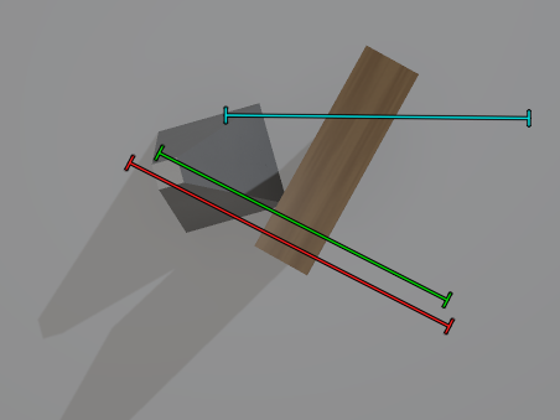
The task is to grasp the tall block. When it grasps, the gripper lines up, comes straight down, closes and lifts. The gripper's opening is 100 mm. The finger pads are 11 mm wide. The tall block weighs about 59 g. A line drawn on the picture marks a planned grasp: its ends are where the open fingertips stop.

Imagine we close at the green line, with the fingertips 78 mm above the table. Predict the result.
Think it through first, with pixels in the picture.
Open fingertips: (159, 152) and (447, 300)
Way in: clear.
The fingers overlap it by 21 mm from their tips.
Width at the pads: 16 mm
Once gripped, the pads press on it head-on.
Weight: about 59 g
Center of mass: (343, 157), 24 mm horizontally from the middle of where it's gripped
The pads can hold that.
Answer: It's held firmly, and lifts cleanly.
